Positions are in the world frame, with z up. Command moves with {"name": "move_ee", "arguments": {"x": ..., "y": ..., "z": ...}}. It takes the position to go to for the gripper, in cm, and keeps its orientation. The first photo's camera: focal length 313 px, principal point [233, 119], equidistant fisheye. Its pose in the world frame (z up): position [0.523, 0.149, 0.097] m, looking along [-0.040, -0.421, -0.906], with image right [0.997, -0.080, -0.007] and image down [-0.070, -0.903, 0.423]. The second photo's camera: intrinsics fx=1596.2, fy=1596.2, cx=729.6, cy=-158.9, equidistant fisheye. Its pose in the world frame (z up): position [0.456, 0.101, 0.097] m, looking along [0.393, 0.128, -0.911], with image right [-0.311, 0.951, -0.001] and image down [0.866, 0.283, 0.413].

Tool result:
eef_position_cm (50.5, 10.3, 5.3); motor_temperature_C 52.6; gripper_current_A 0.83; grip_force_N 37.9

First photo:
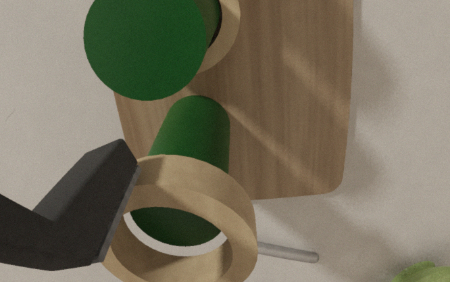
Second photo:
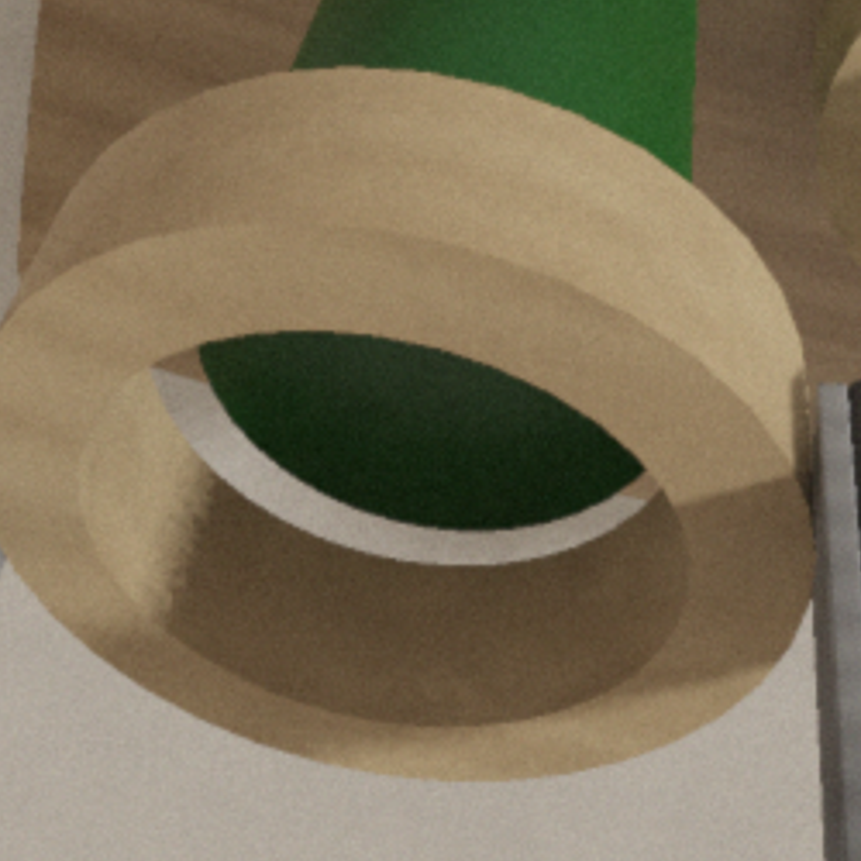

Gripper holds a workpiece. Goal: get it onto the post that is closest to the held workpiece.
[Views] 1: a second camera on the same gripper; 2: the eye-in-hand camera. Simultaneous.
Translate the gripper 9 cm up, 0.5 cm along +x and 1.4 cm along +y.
{"name": "move_ee", "arguments": {"x": 51.0, "y": 11.7, "z": 14.3}}
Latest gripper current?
0.83 A
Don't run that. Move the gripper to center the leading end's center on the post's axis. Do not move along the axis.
{"name": "move_ee", "arguments": {"x": 50.5, "y": 10.4, "z": 5.3}}
